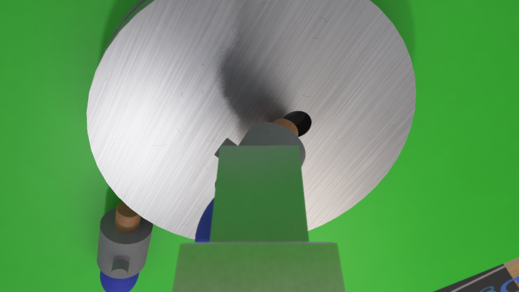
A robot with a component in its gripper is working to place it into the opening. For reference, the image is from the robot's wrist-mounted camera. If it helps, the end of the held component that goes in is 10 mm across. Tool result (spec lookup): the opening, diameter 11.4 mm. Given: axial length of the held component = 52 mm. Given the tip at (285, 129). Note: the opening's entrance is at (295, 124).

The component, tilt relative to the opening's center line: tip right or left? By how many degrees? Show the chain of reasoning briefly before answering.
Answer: Tip at (285, 129)
10 mm back along its center line: (274, 148)
If it were straight, that would be at (290, 146)
The difference has a component of 16.1 px left
At about 3.03 px/mm, that's 16.1 / 3.03 = 5.3 mm
Its rear end leans asin(5.3 / 10) = 32° that way, so its tip points right
So: Right, 32°
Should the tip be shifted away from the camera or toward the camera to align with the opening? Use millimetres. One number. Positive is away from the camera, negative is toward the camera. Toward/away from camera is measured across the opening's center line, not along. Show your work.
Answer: Tip at (285, 129), opening at (295, 124)
Gap along the axis ≈ 2.6 mm
Pushed straight in, it lands at (283, 125)
Its miss has a component of 3.7 px toward the camera
Scale that way ≈ 2.28 px/mm
Offset = 3.7 / 2.28 = 1.6 mm
So: 1.6
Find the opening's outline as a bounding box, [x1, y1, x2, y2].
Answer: [280, 110, 311, 137]
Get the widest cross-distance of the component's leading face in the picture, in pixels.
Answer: 27 px
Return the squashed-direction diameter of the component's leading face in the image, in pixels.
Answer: 19 px
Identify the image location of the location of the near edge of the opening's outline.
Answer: (291, 112)
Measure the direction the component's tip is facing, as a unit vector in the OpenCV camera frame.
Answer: [0.39, -0.66, 0.65]
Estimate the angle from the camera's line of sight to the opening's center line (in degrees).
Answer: 37°
